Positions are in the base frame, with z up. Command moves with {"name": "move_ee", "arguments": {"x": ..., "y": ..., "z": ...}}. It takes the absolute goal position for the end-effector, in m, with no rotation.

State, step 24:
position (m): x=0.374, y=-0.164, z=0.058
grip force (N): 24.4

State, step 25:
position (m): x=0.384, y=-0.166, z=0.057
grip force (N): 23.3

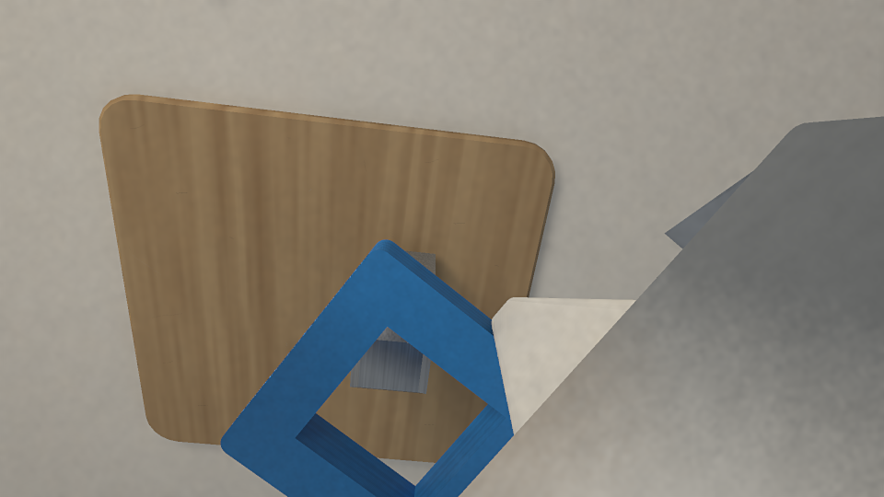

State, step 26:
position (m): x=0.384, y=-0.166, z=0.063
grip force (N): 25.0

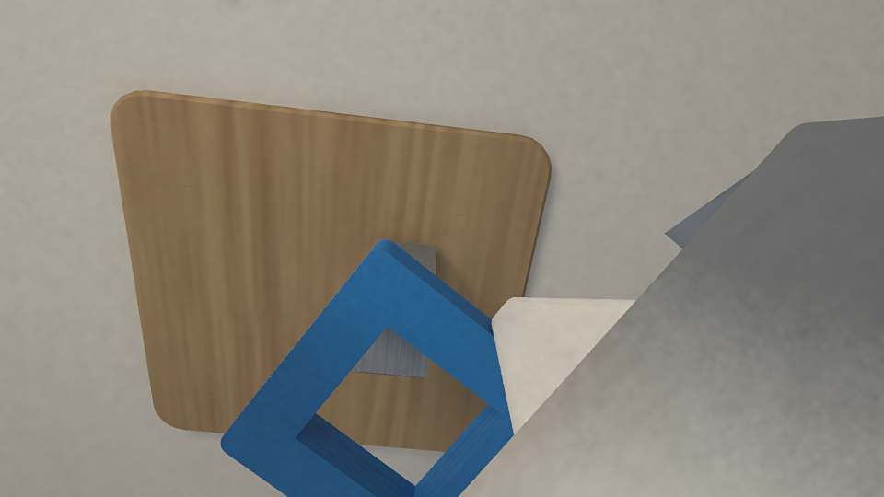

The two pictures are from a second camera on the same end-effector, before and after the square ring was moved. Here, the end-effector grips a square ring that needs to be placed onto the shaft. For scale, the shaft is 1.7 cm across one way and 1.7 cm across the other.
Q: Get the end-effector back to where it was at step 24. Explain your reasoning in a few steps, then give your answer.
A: Now at x=0.384, y=-0.166, z=0.063
Move by x=-0.010, y=0.002, z=-0.005
x: 0.384 - 0.010 = 0.374
y: -0.166 + 0.002 = -0.164
z: 0.063 - 0.005 = 0.058
Answer: {"name": "move_ee", "arguments": {"x": 0.374, "y": -0.164, "z": 0.058}}
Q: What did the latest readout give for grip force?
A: 25.0 N
